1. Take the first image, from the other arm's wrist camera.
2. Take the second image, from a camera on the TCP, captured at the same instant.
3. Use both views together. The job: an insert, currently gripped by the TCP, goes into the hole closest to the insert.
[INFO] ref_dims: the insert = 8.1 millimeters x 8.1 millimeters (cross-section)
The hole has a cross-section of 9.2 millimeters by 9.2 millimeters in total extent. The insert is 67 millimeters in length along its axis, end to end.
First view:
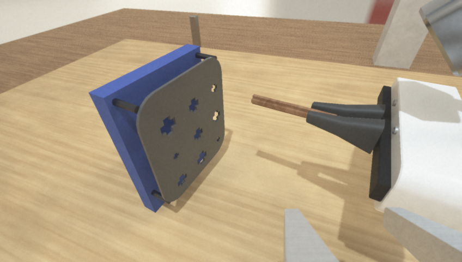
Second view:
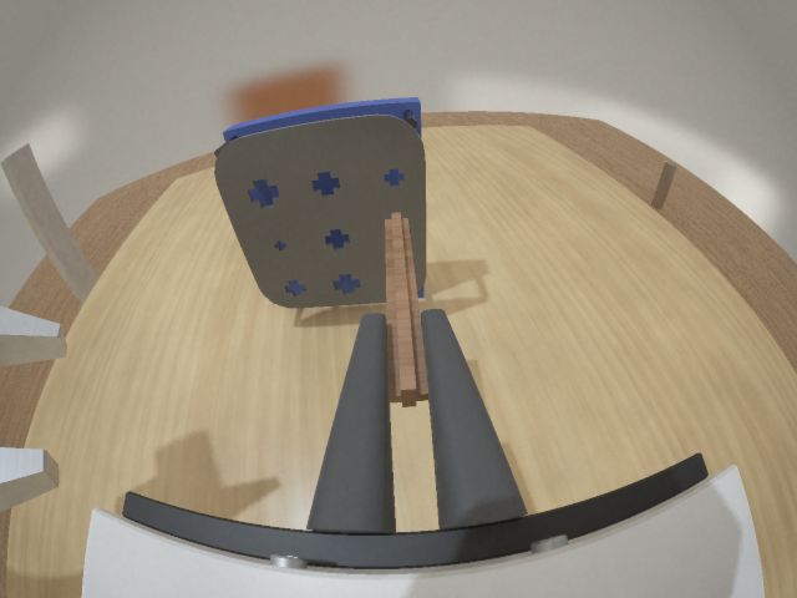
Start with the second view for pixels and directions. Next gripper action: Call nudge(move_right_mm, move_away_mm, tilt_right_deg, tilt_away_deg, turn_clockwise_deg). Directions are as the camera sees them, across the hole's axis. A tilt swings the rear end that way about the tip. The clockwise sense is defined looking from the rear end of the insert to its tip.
nudge(0.2, 0.2, 0, 0, 0)

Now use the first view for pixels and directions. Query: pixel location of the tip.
(253, 98)

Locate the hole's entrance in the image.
(214, 88)

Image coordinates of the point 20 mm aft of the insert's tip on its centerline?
(275, 104)

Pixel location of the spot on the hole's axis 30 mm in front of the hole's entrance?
(242, 96)

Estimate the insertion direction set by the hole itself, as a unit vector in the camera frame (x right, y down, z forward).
[-0.87, -0.30, 0.39]

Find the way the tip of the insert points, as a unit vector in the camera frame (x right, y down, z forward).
[-0.87, -0.29, 0.39]

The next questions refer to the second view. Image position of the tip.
(396, 222)

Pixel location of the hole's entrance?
(394, 178)

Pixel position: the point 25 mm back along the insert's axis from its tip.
(399, 266)

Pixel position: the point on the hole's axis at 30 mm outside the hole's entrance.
(396, 209)

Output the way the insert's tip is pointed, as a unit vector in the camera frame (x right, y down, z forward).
[-0.04, -0.71, 0.71]

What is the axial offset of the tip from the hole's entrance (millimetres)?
40.0

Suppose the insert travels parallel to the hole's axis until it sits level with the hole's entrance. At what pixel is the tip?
(393, 177)

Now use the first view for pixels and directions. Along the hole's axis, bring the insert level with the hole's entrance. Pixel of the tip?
(214, 88)
